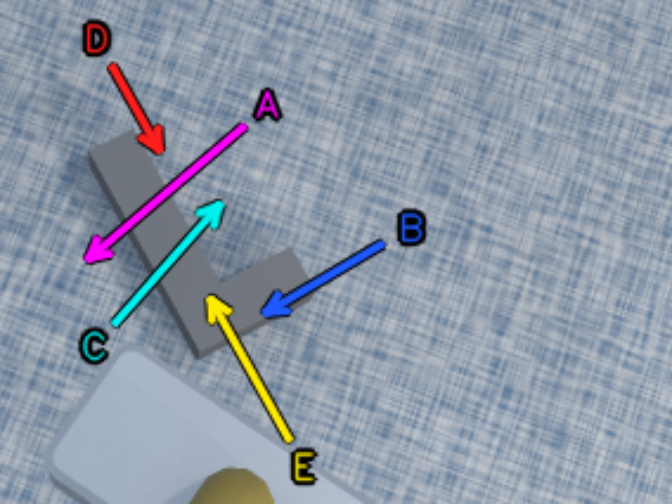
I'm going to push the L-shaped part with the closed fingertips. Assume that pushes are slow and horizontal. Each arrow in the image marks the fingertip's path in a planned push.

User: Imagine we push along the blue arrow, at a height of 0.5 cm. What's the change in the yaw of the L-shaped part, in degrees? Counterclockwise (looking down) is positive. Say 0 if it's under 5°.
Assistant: -22
